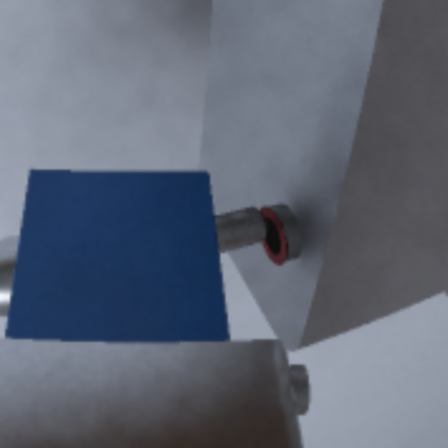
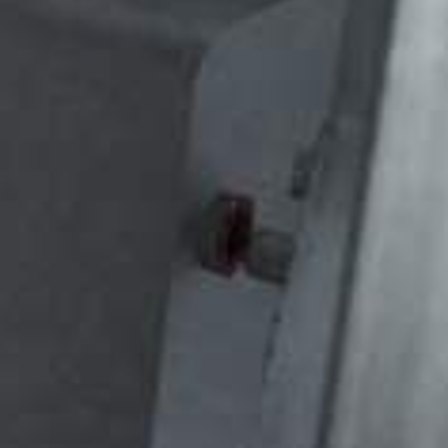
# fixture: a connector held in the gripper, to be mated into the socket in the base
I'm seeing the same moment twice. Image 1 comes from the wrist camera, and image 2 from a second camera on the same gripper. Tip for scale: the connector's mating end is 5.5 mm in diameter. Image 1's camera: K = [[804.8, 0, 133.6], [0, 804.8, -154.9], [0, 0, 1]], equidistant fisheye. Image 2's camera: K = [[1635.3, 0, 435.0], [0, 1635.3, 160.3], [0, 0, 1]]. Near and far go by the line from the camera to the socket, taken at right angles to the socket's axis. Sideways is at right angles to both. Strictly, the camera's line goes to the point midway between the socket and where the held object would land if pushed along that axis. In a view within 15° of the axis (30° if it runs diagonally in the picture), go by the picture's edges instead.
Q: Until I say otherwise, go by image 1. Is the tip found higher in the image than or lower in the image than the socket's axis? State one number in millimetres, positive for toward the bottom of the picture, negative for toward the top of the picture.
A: -2

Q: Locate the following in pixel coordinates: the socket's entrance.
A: (271, 236)

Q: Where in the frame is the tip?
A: (261, 223)

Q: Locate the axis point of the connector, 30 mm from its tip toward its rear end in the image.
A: (55, 270)

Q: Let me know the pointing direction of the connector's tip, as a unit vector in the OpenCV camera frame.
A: [0.95, -0.08, 0.31]

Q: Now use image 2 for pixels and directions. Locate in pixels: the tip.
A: (249, 249)

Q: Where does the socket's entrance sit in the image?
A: (236, 236)

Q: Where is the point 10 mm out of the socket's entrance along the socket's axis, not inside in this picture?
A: (323, 260)

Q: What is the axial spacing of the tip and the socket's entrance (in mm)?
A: 1 mm

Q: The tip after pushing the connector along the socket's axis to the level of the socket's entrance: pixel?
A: (240, 247)

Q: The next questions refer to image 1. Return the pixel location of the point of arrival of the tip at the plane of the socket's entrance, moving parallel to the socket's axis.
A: (268, 221)
